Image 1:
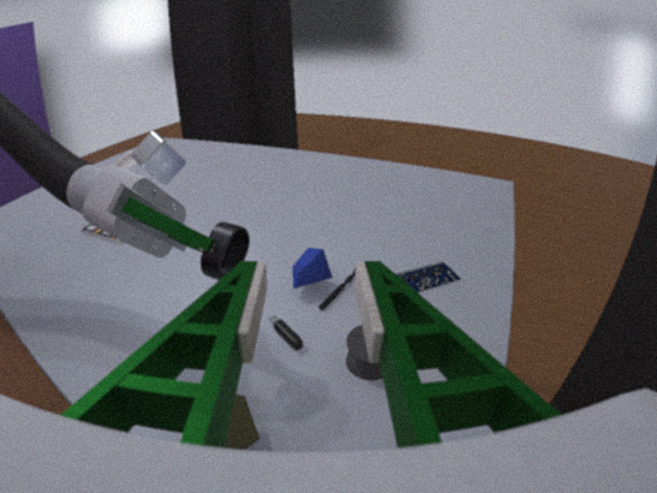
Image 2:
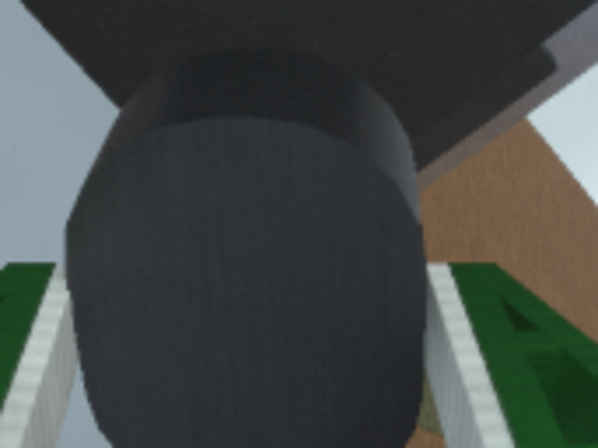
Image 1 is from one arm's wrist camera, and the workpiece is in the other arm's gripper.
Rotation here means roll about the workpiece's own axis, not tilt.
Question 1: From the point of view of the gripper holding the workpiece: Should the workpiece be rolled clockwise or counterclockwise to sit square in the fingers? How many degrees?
3 degrees clockwise
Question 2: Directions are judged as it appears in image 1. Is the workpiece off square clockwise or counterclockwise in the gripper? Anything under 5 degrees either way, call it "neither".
neither
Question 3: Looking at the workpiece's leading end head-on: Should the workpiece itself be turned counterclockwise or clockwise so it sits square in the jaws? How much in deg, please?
3 degrees counterclockwise
